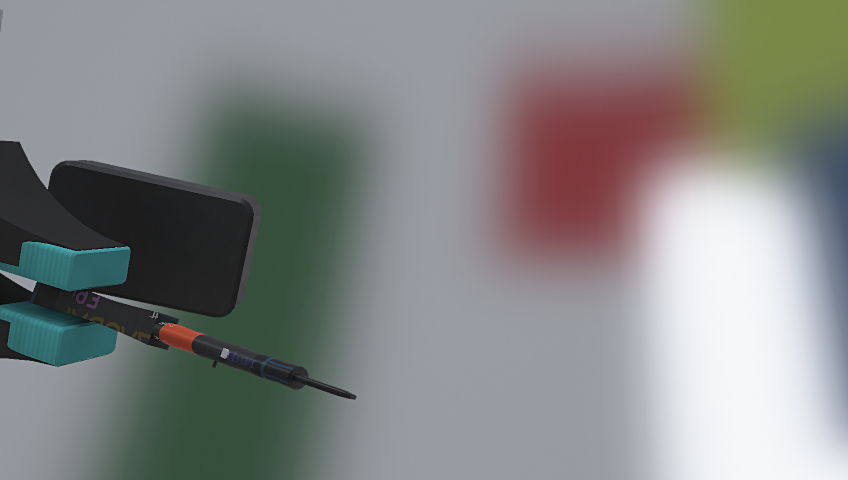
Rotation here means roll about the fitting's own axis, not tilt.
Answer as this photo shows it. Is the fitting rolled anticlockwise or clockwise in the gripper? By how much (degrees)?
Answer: clockwise, 18 degrees
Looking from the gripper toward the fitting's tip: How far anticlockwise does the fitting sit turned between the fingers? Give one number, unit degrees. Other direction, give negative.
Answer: 18
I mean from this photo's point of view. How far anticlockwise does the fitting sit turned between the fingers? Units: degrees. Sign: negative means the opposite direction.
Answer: -18
